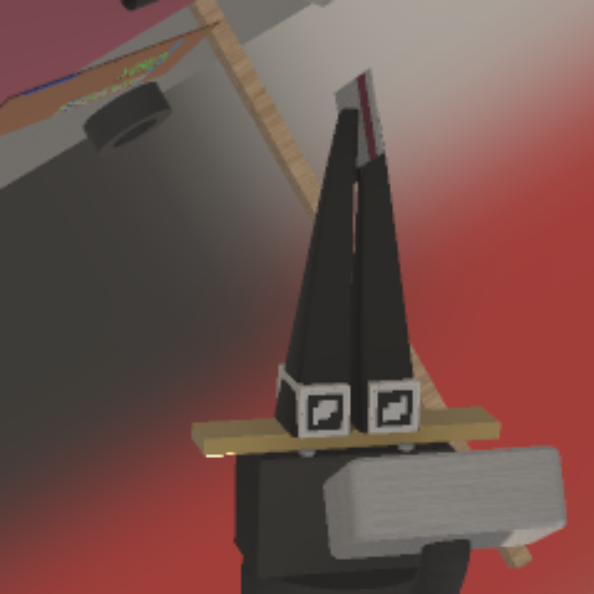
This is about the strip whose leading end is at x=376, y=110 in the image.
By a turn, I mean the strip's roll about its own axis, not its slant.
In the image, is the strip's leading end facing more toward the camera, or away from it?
Toward

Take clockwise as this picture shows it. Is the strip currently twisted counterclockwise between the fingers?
Yes
